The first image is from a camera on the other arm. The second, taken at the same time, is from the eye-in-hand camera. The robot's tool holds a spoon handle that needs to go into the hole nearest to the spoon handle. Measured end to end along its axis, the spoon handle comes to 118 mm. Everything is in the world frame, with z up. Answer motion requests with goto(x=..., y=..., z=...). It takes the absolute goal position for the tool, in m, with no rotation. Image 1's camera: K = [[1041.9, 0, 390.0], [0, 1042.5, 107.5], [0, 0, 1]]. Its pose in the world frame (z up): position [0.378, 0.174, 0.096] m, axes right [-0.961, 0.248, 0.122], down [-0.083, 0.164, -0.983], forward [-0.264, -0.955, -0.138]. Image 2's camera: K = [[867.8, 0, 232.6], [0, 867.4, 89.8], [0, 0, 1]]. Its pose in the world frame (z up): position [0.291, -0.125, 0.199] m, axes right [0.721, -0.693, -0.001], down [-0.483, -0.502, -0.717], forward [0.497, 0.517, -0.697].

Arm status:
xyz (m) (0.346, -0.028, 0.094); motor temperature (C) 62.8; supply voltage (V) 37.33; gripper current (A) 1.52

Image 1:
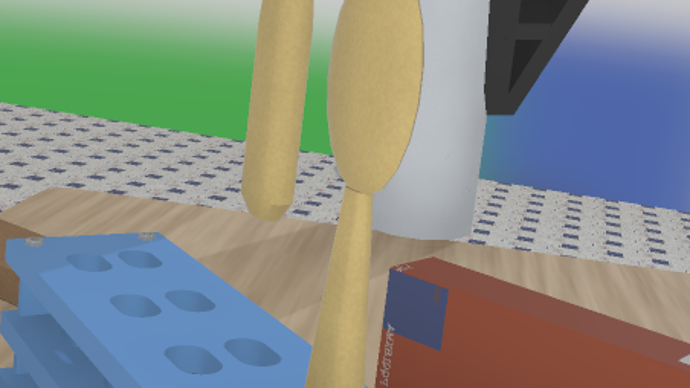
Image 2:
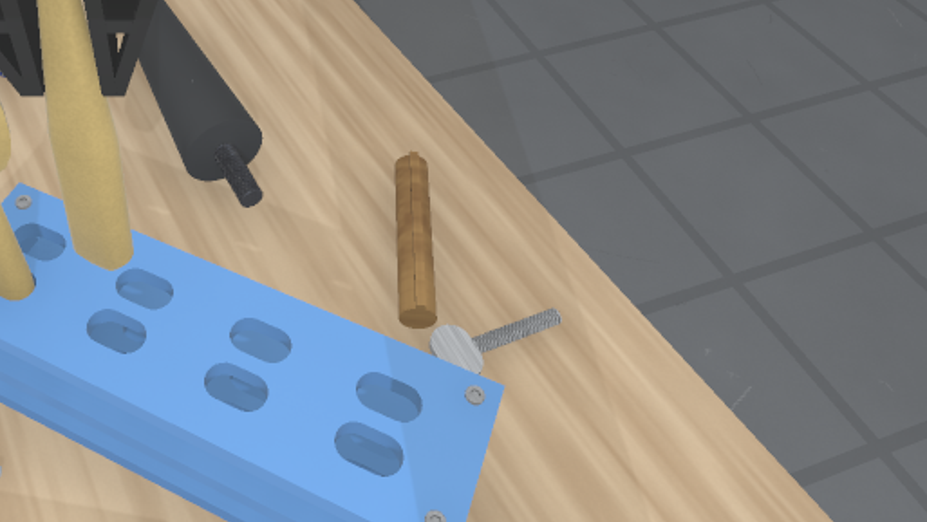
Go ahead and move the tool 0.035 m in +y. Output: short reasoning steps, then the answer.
Now at (0.346, -0.028, 0.094)
Move by (0.000, 0.035, 0.000)
x: 0.346 + 0.000 = 0.346
y: -0.028 + 0.035 = 0.007
z: 0.094 + 0.000 = 0.094
So: goto(x=0.346, y=0.007, z=0.094)

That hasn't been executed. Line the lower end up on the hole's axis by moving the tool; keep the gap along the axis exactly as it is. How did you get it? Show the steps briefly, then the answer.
Now at (0.346, -0.028, 0.094)
Move by (-0.001, 0.000, 0.000)
x: 0.346 - 0.001 = 0.345
y: -0.028 + 0.000 = -0.028
z: 0.094 + 0.000 = 0.094
So: goto(x=0.345, y=-0.028, z=0.094)
